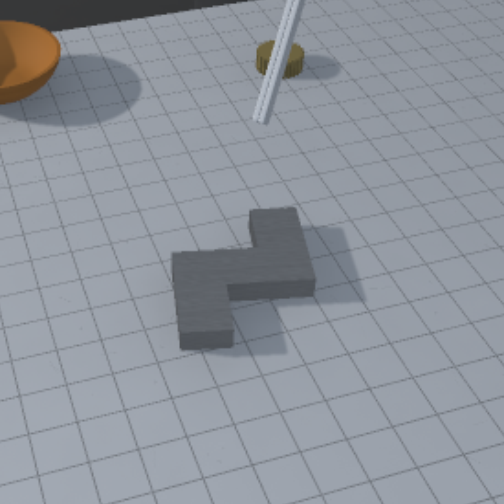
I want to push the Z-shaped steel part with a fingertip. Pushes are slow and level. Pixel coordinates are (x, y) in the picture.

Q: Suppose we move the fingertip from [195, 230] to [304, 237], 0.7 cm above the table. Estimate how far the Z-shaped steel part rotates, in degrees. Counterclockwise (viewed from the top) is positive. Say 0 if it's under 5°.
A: -34
